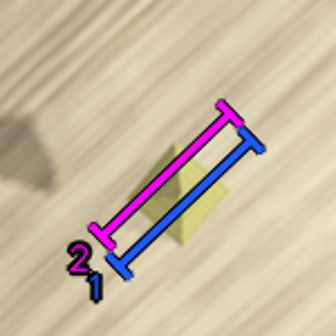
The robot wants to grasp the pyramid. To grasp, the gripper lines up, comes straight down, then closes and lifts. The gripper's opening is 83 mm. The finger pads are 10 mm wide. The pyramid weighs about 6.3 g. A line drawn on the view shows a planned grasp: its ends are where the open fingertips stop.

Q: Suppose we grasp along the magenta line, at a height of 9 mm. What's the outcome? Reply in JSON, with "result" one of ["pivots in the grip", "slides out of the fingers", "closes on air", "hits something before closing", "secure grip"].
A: {"result": "slides out of the fingers"}
